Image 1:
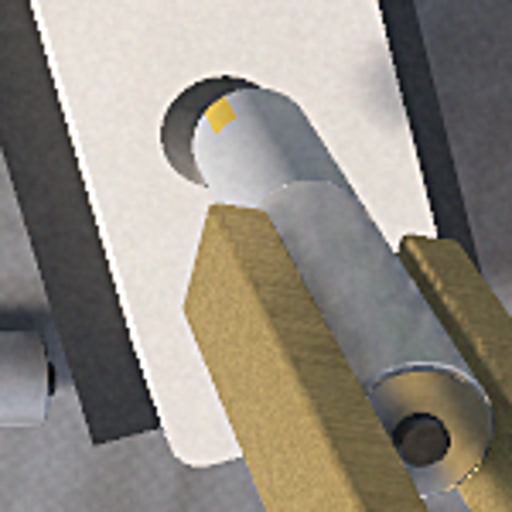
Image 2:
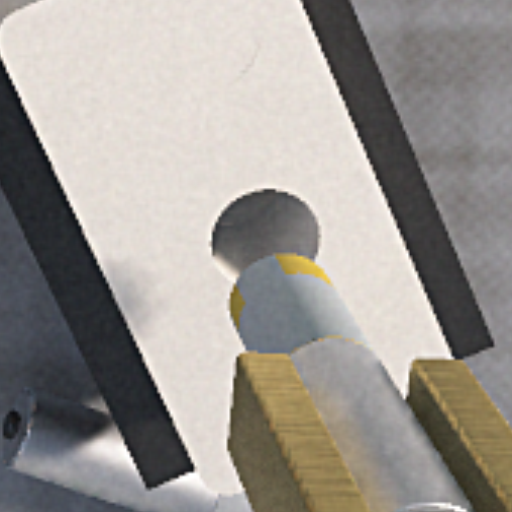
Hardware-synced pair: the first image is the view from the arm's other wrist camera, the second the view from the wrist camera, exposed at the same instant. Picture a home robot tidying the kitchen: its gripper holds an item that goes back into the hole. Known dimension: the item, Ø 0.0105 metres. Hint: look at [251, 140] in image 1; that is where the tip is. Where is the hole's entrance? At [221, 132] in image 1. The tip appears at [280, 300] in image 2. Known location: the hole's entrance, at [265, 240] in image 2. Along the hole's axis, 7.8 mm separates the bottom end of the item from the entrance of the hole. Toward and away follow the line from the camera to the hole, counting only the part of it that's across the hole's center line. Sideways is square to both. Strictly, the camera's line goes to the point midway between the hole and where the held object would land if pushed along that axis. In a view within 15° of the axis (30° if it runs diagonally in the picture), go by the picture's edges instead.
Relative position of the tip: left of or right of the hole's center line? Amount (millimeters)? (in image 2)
Left, 1.7 mm

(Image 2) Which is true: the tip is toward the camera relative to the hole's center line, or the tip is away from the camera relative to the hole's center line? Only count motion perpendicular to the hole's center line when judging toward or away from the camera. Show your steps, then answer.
Image 2: tip at [280, 300], hole at [265, 240]
Image 1: tip at [251, 140], hole at [221, 132]
Let g be the gap along the axis, d the offset away from image 2's camera, and s the offset to the right in image 2
s ≈ -1.7 mm
In image 2 it looks 5.8 mm out along the axis: 0.47 g + 0.88 d + 0.01 s = 5.8
In image 1 it looks 1.8 mm out along the axis: 0.48 g - 0.87 d - 0.1 s = 1.8
Solving: g = 7.8 mm, d = 2.4 mm
Final answer: Away

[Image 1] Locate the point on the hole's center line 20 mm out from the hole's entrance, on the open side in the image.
[279, 238]

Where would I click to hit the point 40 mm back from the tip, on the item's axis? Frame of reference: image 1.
[398, 399]

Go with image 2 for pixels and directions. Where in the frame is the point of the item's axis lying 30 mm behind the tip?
[371, 465]

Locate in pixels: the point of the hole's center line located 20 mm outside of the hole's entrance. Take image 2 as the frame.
[318, 331]

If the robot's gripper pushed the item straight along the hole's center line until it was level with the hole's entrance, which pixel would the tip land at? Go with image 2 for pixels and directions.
[262, 266]

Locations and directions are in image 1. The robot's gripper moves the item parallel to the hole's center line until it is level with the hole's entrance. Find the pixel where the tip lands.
[230, 103]
